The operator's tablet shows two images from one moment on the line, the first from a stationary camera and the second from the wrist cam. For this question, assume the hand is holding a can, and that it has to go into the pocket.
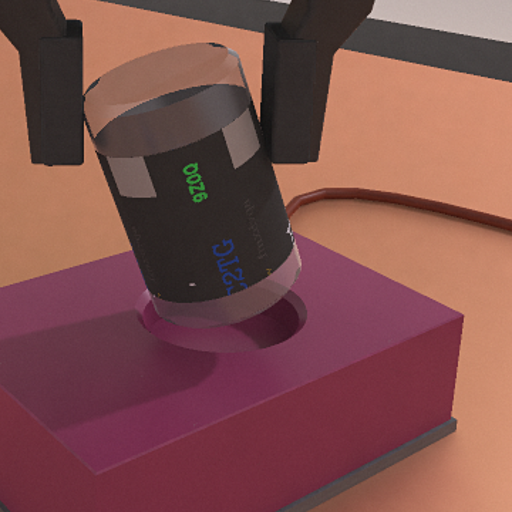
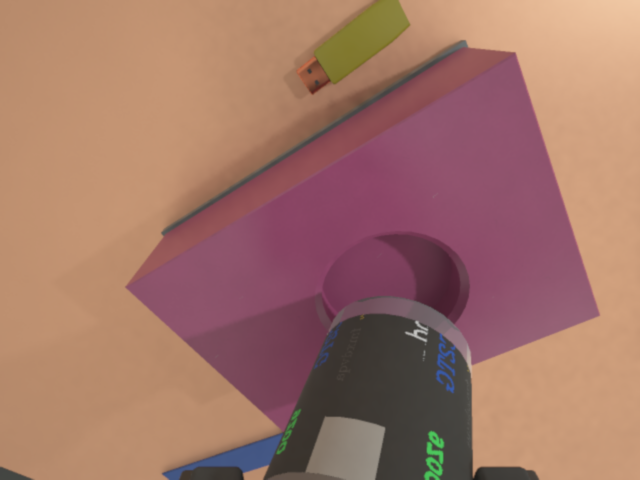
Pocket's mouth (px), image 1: [221, 308]
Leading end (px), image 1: [229, 287]
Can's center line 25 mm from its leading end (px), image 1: [199, 201]
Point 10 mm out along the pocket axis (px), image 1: [222, 274]
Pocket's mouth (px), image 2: [391, 298]
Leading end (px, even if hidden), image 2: [397, 346]
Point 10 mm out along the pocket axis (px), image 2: [397, 322]
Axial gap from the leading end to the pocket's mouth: 10.4 mm
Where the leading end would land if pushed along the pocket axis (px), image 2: [390, 321]
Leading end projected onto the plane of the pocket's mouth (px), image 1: [227, 324]

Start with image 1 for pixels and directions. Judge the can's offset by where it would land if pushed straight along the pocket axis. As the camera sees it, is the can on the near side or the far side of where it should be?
the near side

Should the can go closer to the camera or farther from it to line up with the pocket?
Farther

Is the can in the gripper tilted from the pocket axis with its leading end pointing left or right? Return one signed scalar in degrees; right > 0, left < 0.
18

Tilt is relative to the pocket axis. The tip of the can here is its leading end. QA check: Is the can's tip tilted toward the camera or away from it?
The tip is tilted 4° away from the camera.

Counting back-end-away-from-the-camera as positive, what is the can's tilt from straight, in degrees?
-4 degrees

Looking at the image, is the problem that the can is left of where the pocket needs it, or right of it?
It's right of it.
